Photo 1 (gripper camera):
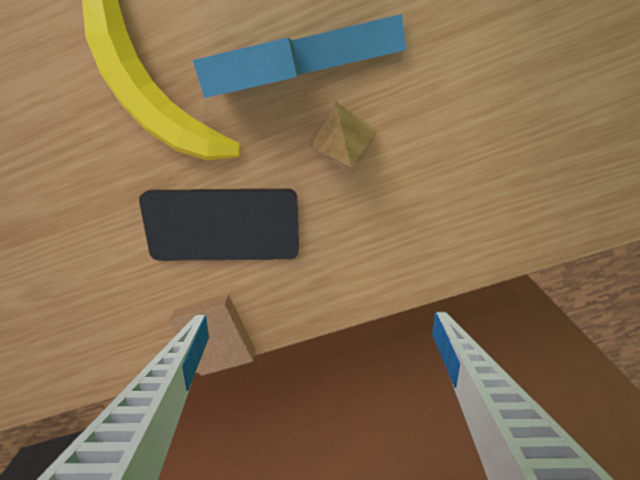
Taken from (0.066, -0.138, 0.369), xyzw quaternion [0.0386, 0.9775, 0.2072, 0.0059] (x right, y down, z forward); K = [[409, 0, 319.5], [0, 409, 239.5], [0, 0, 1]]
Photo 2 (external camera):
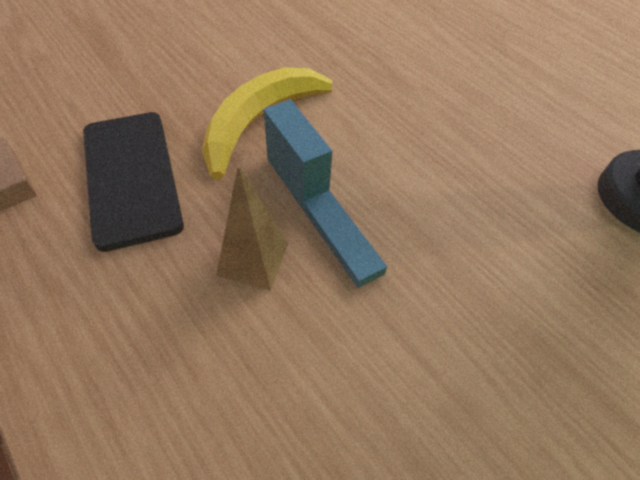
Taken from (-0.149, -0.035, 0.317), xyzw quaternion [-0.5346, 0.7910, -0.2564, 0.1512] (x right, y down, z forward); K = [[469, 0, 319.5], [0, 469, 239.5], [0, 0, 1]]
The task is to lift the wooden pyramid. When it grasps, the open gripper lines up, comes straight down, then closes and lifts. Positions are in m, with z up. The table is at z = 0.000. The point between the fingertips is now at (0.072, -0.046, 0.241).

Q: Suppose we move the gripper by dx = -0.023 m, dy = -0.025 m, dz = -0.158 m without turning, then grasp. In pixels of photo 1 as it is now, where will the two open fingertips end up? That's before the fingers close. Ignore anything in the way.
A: (288, 160) and (409, 158)

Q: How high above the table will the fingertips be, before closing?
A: 0.083 m

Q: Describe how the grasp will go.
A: It's held firmly, and lifts cleanly.

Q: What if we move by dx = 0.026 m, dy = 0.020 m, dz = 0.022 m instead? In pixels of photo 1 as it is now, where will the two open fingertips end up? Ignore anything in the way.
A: (128, 416) and (371, 414)

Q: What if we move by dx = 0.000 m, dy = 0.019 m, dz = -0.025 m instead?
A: (229, 327) and (418, 325)

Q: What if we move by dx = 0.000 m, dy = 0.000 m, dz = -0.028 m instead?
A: (223, 287) and (417, 285)

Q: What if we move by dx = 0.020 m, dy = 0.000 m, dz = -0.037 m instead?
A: (185, 280) and (370, 278)

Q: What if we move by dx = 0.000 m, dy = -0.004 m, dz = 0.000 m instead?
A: (205, 316) and (434, 313)

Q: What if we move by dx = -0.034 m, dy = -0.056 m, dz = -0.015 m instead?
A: (283, 162) and (524, 159)

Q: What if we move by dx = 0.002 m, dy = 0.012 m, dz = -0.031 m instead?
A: (225, 307) and (411, 305)

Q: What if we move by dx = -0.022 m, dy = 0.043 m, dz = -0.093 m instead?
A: (292, 291) and (428, 289)
